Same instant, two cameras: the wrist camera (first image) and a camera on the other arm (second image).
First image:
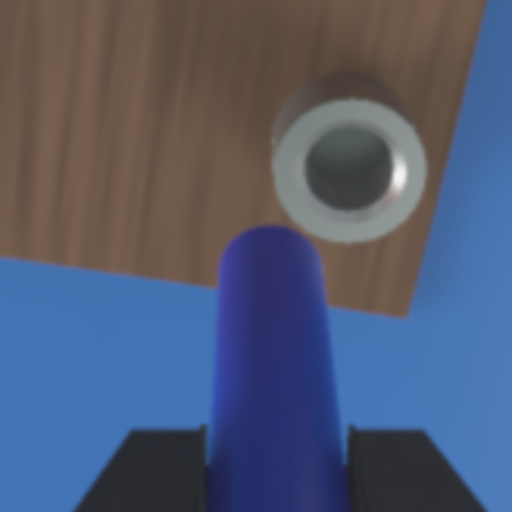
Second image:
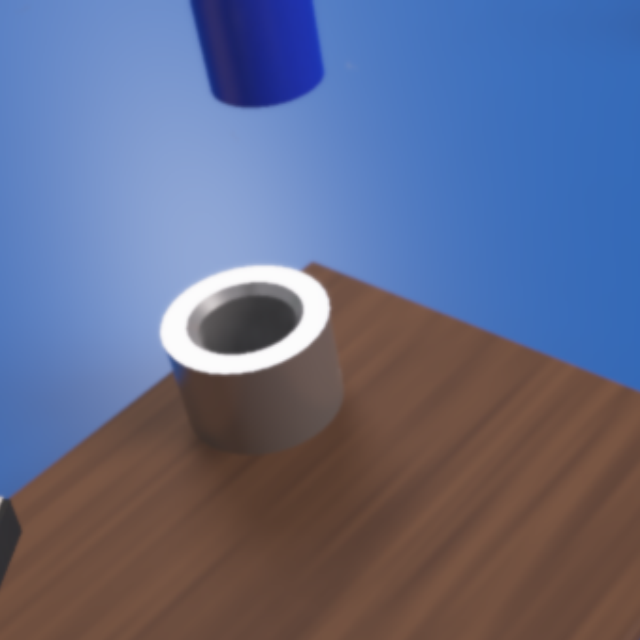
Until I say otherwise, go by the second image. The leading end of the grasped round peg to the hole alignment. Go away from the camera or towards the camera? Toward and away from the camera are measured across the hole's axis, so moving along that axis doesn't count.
away

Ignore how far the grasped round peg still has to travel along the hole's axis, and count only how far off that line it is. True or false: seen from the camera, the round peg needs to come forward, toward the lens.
False
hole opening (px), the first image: (350, 172)
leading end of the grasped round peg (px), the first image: (270, 272)
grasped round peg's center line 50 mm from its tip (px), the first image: (277, 491)
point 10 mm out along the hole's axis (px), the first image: (354, 194)
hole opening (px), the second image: (244, 317)
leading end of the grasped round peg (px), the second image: (267, 79)
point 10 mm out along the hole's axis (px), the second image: (230, 261)
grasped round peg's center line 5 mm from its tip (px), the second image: (259, 39)
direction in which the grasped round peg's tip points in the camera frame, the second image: [0.11, 0.71, 0.69]
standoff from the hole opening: 40.2 mm
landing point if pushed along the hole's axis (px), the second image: (319, 340)
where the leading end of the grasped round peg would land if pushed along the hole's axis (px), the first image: (267, 168)
